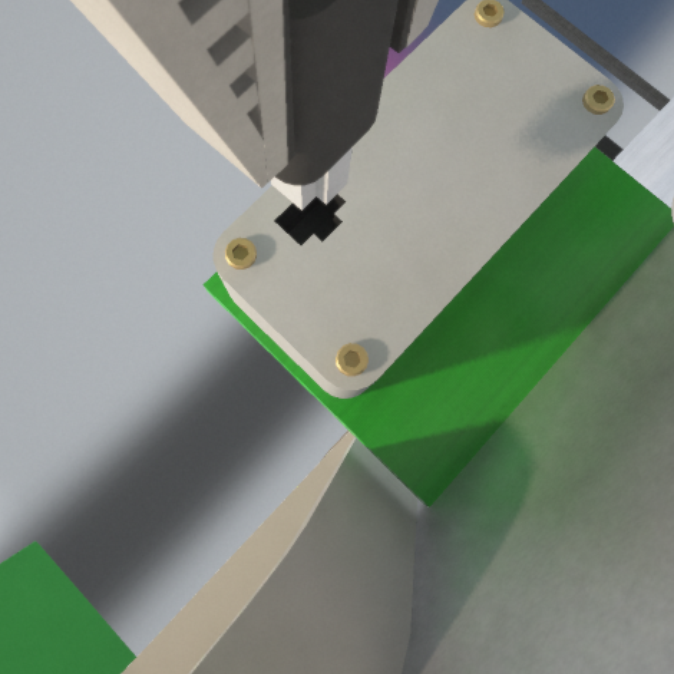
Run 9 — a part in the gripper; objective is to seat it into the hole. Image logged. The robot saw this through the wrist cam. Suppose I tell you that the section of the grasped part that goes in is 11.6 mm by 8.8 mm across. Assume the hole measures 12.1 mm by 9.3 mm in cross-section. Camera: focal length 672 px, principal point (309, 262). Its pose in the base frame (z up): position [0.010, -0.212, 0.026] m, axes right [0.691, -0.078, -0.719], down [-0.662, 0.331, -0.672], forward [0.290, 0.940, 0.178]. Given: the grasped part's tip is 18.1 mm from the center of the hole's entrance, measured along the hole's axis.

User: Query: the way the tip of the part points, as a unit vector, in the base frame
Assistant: [0.07, 1.00, -0.04]

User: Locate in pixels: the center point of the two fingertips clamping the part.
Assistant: (309, 73)

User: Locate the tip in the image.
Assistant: (311, 173)

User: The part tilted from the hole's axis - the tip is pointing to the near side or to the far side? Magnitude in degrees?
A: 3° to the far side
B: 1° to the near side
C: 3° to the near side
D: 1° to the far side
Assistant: C

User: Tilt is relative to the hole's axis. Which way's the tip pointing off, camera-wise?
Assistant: Toward the camera.

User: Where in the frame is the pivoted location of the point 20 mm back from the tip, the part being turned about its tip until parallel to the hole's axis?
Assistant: (311, 114)

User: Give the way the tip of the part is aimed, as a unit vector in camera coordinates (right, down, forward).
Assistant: [0.00, 0.31, 0.95]

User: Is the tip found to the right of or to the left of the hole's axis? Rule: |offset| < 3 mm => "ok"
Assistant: ok

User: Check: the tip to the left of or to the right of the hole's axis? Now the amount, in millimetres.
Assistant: 0.1 mm right

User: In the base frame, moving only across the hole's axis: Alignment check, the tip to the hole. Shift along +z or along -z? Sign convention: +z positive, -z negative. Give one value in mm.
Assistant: 0.0

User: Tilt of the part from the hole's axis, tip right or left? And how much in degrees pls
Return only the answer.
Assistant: 0°

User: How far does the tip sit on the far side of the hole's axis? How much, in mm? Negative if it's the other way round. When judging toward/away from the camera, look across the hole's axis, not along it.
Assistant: 0.1

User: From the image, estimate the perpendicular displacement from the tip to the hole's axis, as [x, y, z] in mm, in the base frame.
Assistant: [-0.2, 0.0, 0.0]

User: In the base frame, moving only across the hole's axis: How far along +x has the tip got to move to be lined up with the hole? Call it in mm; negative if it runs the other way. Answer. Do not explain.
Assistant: -0.2

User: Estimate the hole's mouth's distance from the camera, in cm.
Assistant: 12.5 cm

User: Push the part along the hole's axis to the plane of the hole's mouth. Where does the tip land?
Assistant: (310, 210)

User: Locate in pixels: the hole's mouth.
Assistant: (310, 211)

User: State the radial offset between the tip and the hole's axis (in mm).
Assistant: 0.2
